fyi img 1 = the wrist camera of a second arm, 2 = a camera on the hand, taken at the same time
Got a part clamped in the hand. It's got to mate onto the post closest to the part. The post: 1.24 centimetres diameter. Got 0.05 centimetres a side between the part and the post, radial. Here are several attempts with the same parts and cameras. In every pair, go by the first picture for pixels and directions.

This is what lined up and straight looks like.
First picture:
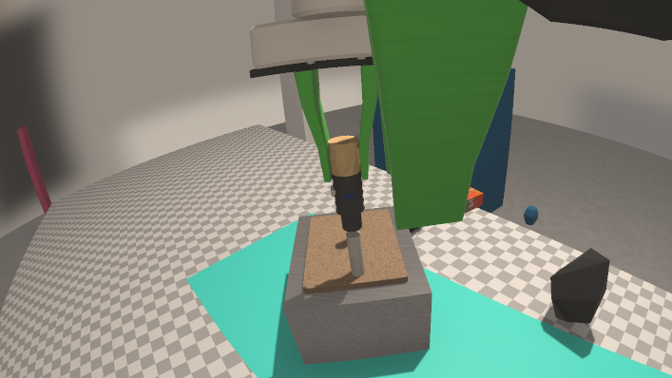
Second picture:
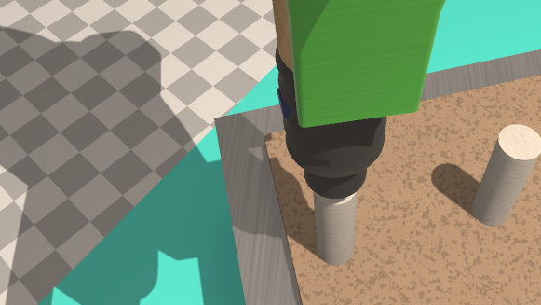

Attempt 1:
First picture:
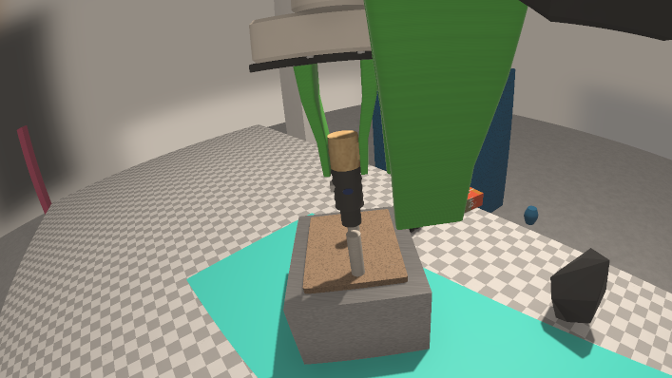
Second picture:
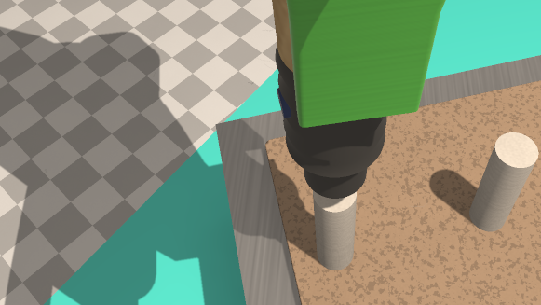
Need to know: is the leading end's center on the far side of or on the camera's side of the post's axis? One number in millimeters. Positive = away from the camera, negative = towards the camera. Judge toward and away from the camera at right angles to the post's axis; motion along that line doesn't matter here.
0

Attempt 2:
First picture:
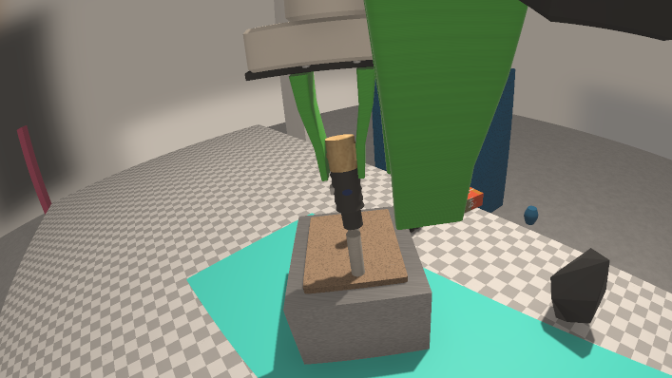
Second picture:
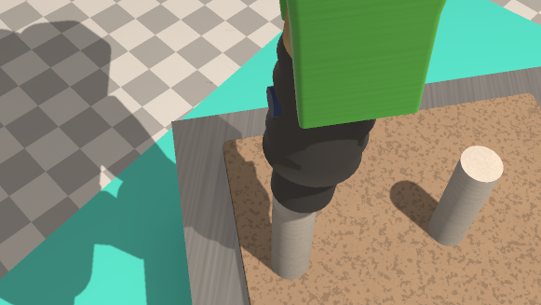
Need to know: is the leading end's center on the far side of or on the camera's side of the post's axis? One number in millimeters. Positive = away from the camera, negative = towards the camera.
1

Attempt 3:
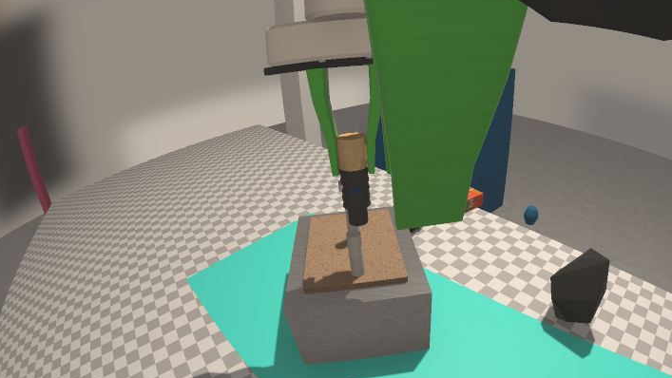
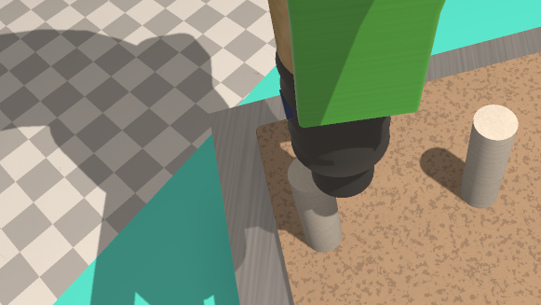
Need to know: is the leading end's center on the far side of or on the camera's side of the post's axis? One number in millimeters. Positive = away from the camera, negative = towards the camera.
9
